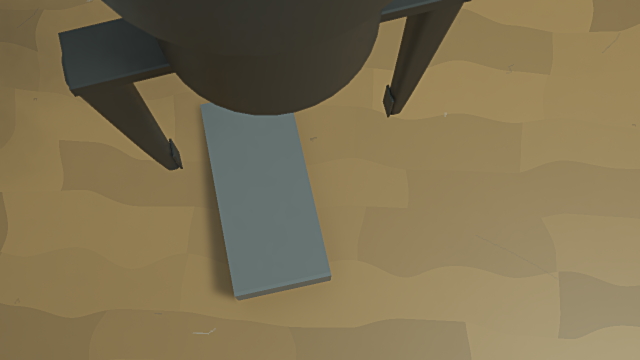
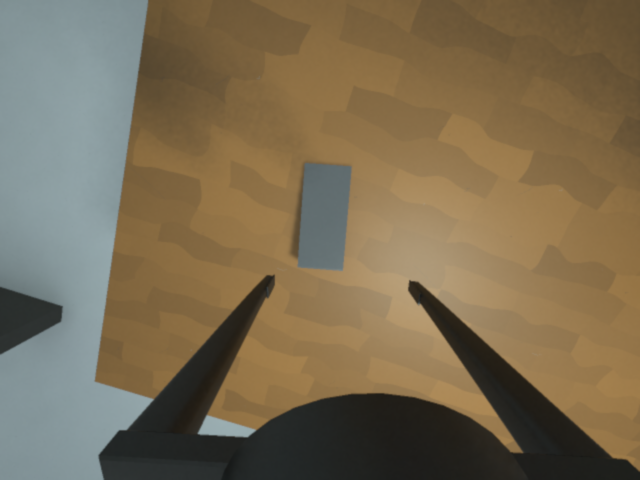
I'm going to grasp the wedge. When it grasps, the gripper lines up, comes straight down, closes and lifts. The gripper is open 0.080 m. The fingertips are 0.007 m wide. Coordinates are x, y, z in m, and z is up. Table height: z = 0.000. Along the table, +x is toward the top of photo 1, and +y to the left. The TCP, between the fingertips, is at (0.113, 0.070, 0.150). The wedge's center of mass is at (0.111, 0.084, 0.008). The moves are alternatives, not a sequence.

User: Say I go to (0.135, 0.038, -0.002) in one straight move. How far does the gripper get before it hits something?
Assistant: About 0.141 m

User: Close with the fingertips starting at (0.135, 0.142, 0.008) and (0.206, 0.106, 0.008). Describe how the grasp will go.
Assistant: The fingers miss it, and close on air.

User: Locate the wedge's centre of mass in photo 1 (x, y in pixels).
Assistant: (268, 213)

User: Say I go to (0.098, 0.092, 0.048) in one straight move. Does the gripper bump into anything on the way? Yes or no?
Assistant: No

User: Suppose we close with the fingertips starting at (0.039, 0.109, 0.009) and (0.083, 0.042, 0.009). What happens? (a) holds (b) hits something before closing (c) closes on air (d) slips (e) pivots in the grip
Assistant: d

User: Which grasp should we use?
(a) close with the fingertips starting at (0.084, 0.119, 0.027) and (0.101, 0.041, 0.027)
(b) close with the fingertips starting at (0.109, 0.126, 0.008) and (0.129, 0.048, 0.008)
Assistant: (b)

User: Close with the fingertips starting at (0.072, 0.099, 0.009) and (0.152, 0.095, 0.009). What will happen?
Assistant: A finger hits the wedge on the way in.

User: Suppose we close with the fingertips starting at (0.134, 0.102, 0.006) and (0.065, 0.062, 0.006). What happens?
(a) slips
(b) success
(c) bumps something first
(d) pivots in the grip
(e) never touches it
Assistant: c

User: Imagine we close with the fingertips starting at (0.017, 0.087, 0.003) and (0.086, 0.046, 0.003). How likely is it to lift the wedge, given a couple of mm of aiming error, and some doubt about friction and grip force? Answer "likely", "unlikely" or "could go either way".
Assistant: unlikely

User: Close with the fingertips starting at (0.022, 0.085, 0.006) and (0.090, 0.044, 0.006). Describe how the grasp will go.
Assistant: A finger catches its edge, and pushes it aside.

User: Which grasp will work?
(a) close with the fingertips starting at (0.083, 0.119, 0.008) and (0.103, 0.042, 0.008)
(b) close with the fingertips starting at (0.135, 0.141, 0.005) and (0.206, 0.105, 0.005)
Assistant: (a)

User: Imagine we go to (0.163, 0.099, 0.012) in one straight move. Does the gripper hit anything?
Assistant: No
